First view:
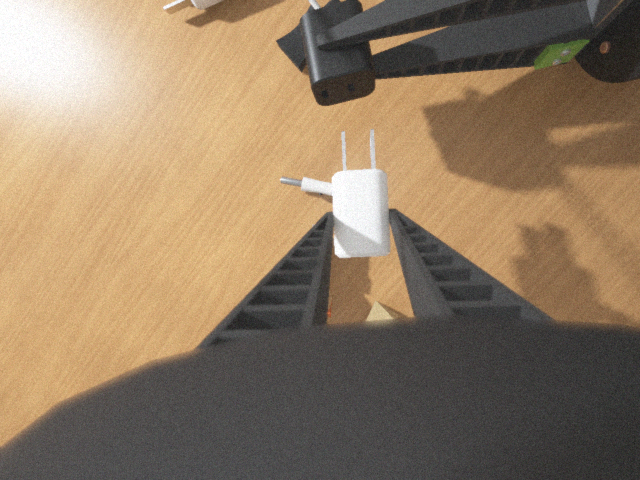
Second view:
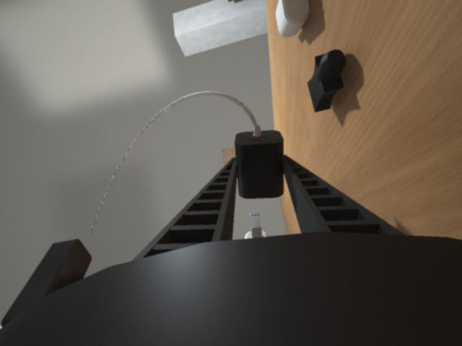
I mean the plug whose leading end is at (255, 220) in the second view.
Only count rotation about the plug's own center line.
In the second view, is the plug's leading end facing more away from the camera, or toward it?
Toward
